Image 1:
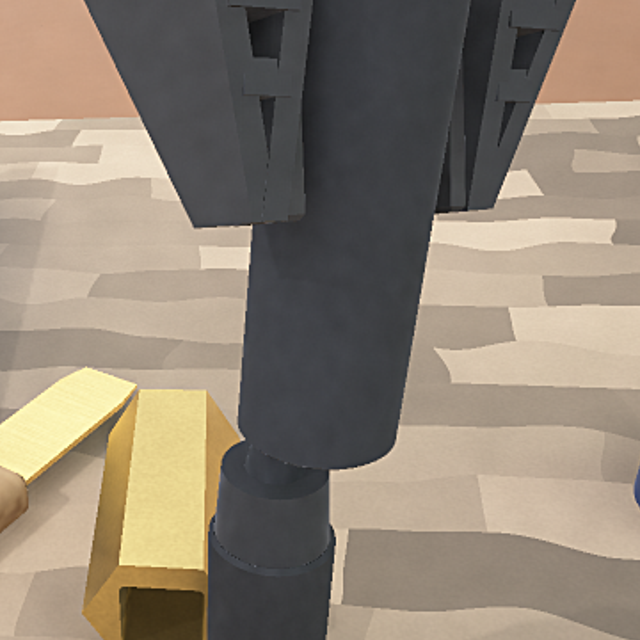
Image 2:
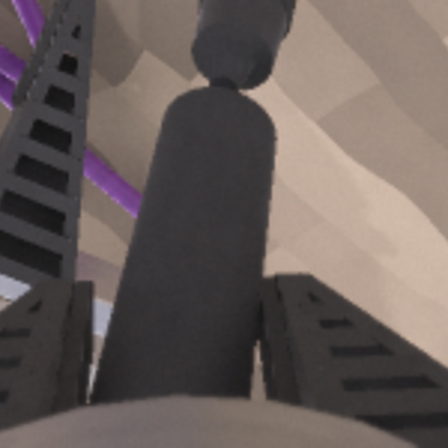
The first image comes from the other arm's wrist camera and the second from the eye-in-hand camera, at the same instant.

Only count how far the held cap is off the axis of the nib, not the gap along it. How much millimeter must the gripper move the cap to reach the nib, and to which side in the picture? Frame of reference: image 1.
4.1 mm to the left

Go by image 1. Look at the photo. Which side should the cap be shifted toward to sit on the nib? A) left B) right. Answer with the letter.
A

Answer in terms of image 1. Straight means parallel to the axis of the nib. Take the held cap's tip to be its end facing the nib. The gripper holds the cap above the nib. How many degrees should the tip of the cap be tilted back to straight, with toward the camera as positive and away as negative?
-3°

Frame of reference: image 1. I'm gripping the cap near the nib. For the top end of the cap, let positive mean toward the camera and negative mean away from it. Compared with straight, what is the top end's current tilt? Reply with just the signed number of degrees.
-3

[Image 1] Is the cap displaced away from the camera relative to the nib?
No

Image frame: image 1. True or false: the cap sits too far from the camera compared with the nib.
False

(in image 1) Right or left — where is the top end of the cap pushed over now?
It is pushed over to the right.

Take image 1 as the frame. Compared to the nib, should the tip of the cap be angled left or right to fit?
Right.
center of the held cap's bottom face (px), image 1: (314, 428)
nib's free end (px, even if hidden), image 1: (277, 421)
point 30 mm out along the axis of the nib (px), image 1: (290, 175)
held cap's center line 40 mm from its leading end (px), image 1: (360, 54)
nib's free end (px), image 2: (223, 88)
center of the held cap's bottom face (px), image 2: (219, 132)
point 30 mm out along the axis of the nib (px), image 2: (171, 273)
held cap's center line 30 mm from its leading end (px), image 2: (183, 330)
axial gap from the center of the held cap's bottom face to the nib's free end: 2.4 mm
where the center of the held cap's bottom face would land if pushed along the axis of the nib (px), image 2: (222, 120)
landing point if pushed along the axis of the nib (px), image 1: (313, 445)
